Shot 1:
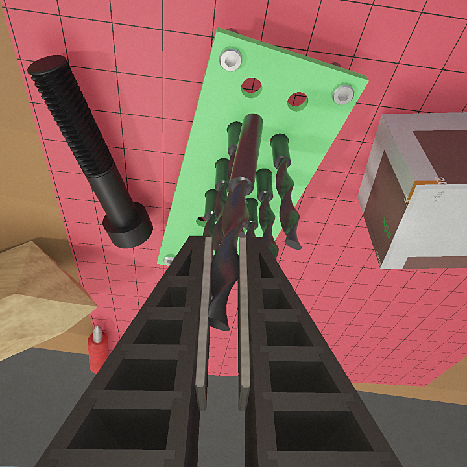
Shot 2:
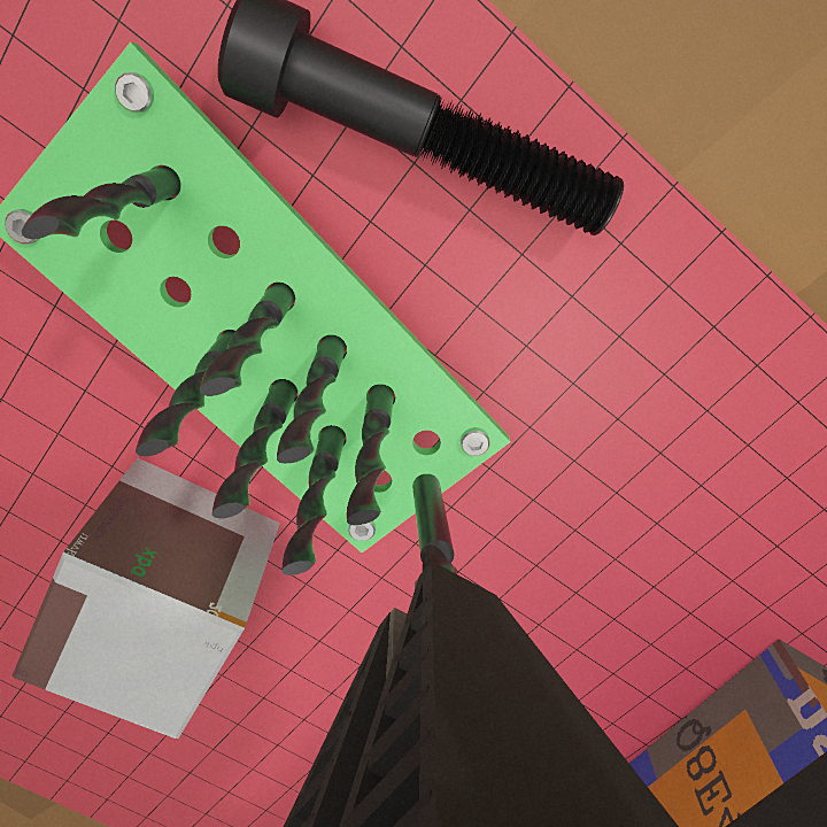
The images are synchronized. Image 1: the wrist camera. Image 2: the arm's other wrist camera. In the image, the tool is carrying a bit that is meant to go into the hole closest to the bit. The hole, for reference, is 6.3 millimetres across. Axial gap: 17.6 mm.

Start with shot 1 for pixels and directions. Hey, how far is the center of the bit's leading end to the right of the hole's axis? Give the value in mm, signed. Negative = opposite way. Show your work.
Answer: Leading end at (253, 121), hole at (251, 88)
Gap along the axis ≈ 17.6 mm
Pushed straight in, it lands at (251, 88)
Its miss has a component of 0.3 px to the left
Scale that way ≈ 3.44 px/mm
Offset = 0.3 / 3.44 = 0.1 mm
Final answer: -0.1
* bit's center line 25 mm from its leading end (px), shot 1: (241, 183)
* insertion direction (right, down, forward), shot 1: [0.00, -0.74, 0.67]
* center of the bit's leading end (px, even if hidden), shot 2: (426, 485)
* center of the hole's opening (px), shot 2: (426, 442)
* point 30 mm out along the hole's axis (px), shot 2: (426, 522)
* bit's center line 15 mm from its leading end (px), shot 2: (432, 521)
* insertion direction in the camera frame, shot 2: [0.02, -0.44, 0.90]
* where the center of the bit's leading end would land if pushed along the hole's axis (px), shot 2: (426, 442)

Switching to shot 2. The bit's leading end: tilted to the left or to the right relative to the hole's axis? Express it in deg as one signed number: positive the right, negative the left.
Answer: -4

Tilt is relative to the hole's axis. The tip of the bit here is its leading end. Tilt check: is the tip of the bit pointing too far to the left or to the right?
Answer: left

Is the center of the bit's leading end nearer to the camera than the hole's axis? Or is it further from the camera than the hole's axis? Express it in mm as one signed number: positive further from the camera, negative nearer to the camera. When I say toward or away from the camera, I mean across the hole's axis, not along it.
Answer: -0.1
